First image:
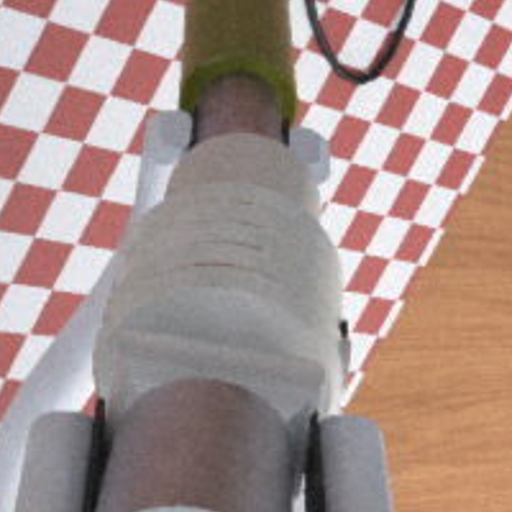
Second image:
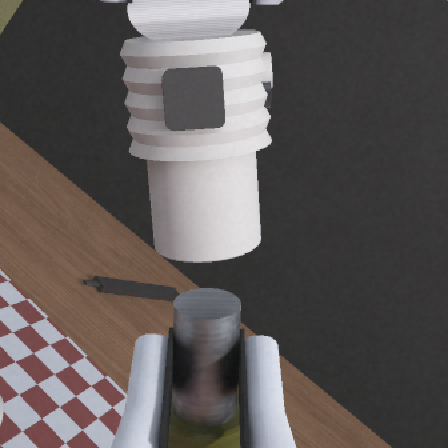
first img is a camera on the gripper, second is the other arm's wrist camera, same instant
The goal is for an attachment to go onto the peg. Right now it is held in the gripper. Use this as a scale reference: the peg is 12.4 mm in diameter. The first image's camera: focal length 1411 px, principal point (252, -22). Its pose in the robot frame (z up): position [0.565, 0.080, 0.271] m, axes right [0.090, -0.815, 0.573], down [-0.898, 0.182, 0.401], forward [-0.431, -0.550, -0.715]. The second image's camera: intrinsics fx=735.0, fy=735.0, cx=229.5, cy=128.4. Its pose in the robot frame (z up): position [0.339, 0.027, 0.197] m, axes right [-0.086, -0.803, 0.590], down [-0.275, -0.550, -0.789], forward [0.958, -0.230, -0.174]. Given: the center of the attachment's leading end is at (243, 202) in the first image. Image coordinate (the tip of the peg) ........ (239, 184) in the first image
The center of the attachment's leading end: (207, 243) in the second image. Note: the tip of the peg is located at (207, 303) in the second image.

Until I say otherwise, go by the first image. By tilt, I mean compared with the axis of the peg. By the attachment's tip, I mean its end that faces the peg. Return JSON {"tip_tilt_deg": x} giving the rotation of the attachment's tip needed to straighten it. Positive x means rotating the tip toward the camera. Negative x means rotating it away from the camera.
{"tip_tilt_deg": 3.4}
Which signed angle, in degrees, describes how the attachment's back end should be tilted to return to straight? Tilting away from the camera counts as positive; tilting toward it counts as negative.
+3.4°
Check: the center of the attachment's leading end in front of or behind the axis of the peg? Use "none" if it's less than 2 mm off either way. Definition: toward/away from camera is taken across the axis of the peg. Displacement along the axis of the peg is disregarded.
in front
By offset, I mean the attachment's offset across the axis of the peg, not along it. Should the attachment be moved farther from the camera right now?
Yes
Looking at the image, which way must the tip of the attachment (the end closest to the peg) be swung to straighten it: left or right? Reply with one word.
left
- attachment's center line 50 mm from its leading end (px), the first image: (202, 465)
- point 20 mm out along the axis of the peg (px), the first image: (240, 272)
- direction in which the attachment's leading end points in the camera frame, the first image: [0.07, -0.34, 0.94]
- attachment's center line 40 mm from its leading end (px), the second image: (191, 25)
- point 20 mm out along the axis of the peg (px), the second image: (209, 199)
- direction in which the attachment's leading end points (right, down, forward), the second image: [0.07, 0.98, 0.19]
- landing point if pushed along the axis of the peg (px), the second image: (206, 293)
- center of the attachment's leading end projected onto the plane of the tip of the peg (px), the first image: (242, 160)
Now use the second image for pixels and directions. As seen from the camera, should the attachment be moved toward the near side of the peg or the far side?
near
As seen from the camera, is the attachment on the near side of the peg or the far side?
far
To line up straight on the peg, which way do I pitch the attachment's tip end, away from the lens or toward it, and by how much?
Away from the lens, 2.6°
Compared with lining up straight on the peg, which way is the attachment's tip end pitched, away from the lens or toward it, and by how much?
Toward the lens, 2.6°
